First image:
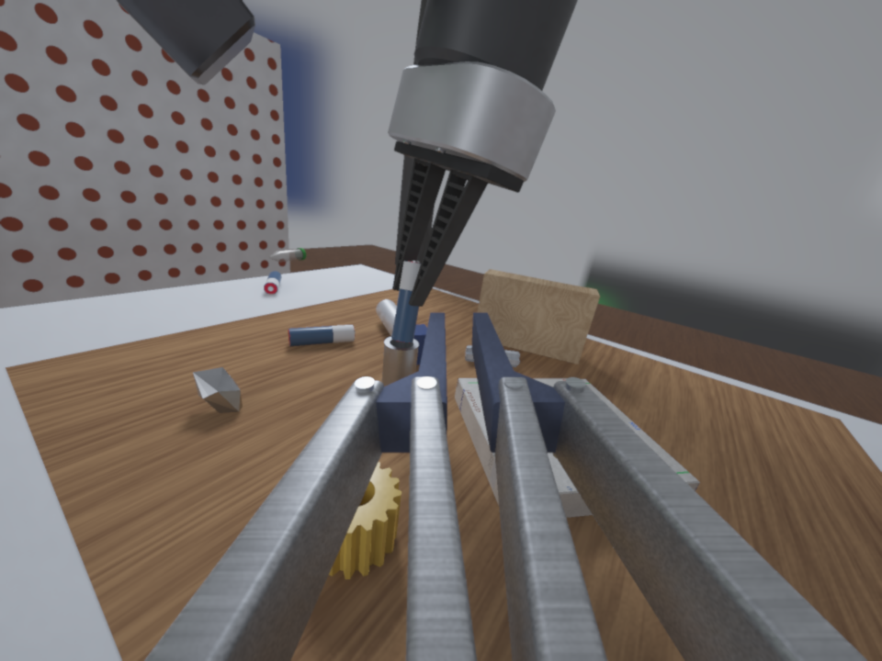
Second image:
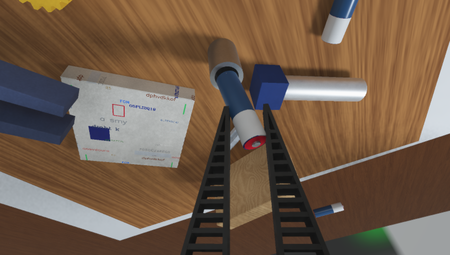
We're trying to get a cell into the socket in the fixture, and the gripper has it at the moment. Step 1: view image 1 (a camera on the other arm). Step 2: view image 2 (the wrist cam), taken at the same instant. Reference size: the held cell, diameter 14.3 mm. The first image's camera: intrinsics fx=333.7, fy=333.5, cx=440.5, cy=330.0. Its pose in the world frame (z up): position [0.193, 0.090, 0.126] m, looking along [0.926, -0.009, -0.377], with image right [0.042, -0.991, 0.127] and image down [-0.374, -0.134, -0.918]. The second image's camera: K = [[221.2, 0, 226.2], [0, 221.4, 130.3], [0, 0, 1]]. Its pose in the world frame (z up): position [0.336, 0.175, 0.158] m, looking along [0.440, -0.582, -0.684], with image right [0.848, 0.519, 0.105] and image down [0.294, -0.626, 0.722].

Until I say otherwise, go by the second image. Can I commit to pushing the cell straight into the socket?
No. Swing the cell's back end 10° left and 13° towards the camera, pivoting on its tip. Then push it straight in.

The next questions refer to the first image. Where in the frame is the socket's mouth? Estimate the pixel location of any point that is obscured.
(401, 342)

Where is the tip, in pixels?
(402, 340)

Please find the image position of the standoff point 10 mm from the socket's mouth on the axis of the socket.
(403, 328)

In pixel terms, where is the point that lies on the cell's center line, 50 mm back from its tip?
(415, 263)

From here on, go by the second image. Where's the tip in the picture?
(226, 79)

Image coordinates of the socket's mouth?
(226, 77)

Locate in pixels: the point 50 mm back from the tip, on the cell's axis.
(255, 142)

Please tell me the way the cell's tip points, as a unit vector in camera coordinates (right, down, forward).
[-0.31, -0.80, 0.51]

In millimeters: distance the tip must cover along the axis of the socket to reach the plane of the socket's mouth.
2 mm

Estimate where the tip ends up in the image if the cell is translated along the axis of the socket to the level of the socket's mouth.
(226, 77)

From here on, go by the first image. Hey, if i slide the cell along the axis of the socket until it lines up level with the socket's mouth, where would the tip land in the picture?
(401, 343)
